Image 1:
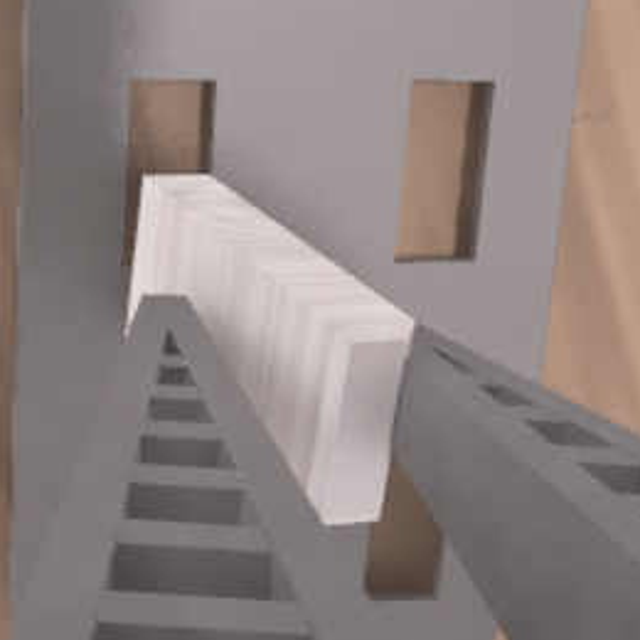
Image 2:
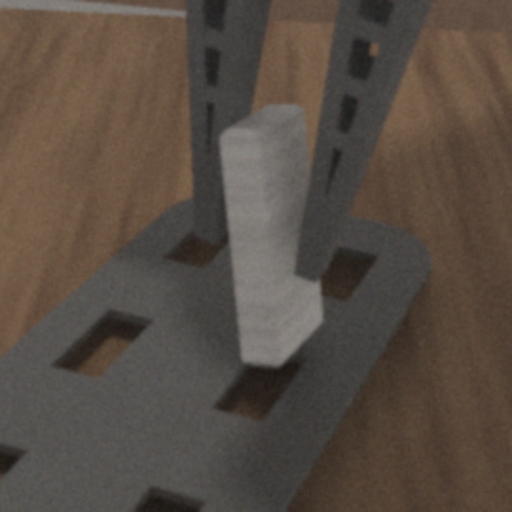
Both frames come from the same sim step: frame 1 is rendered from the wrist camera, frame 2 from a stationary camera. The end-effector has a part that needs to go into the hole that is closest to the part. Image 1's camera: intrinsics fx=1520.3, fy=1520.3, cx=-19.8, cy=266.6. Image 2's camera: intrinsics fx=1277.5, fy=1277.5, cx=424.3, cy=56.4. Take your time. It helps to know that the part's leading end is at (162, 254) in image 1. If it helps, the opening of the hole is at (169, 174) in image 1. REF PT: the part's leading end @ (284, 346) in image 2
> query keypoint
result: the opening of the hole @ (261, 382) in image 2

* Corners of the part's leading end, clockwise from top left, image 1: (148, 182), (193, 181), (175, 323), (131, 325)
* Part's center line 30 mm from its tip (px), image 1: (309, 384)
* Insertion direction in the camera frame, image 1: [-0.10, -0.27, 0.96]
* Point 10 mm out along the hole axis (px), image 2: (263, 327)
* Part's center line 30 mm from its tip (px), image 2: (267, 168)
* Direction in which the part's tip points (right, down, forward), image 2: [0.07, 0.98, 0.21]
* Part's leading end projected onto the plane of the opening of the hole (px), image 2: (283, 359)
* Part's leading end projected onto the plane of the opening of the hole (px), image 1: (157, 247)
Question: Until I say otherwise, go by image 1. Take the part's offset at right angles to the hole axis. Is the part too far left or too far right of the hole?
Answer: left
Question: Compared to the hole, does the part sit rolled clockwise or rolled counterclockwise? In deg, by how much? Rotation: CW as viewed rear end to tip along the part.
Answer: Clockwise, 2°
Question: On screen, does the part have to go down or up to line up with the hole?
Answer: Up
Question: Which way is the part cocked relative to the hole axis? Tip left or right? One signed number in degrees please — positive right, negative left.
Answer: -11
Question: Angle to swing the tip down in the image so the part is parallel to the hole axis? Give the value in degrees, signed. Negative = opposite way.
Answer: +5
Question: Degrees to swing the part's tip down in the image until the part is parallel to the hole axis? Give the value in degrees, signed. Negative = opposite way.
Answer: +5
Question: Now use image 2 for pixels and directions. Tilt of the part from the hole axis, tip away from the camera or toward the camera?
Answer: Toward
